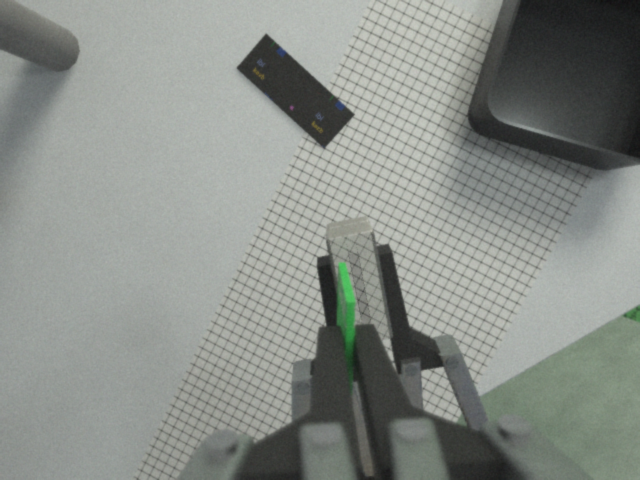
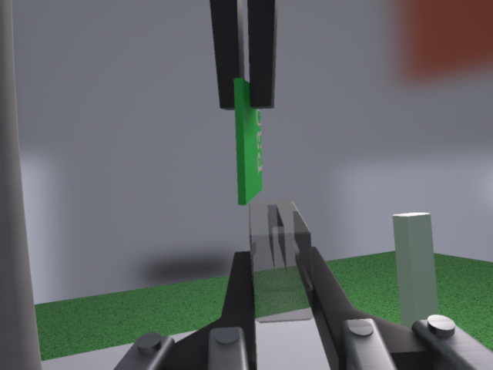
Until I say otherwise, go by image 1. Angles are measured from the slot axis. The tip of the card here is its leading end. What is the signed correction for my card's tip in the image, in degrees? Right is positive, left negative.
2°

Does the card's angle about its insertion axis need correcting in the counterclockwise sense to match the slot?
Yes.

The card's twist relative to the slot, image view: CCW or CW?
CW

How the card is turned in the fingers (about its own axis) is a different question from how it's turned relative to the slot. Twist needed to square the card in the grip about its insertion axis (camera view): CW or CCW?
CCW

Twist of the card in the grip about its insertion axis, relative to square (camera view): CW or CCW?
CW

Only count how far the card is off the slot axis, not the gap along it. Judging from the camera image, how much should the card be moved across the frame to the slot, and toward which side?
6 mm toward the right

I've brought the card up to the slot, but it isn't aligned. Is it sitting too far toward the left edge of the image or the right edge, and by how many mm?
The left edge, 6 mm

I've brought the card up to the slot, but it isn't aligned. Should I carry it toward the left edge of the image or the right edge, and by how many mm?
The right edge, 6 mm
